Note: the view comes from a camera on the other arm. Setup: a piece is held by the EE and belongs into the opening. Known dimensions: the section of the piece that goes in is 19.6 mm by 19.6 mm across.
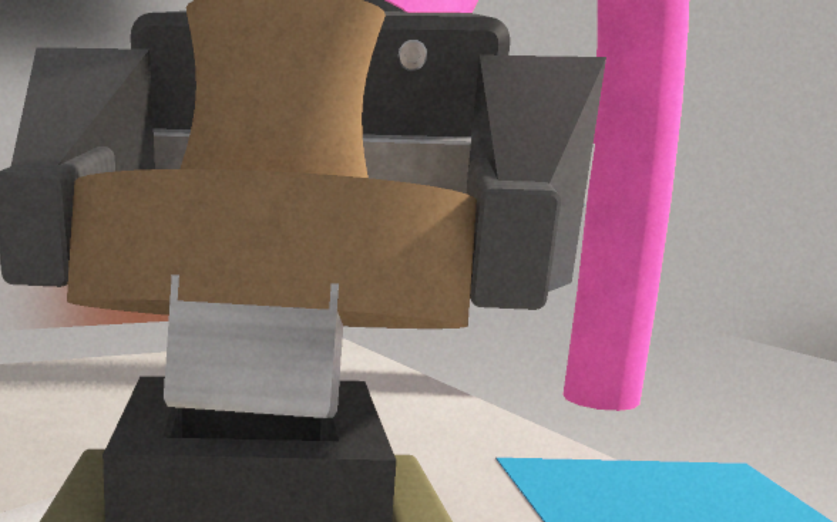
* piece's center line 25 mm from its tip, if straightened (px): (260, 211)
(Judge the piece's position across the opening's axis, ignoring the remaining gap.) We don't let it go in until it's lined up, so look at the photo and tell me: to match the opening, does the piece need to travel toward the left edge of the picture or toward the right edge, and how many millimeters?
Toward the left edge, 0.6 mm
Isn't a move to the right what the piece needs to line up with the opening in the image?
No
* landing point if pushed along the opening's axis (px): (255, 434)
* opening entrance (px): (251, 412)
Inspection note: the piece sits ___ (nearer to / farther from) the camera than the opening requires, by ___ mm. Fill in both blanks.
Nearer to, 9.3 mm
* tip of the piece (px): (256, 412)
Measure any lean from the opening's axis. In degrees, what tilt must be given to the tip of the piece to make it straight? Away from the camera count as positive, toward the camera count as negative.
+17°
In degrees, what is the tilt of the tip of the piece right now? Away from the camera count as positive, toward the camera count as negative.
-17°
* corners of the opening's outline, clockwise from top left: (182, 389), (322, 392), (332, 439), (168, 435)
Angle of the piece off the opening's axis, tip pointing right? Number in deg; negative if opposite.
-3
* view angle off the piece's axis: 90°
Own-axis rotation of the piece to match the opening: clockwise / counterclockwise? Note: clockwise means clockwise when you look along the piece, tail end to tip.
counterclockwise
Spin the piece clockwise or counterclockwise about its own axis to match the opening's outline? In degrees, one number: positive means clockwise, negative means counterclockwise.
-8
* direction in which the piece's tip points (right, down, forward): [-0.07, 1.00, 0.02]
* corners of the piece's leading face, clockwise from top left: (167, 406), (198, 407), (333, 417), (325, 417)
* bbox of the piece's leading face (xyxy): [167, 406, 333, 417]
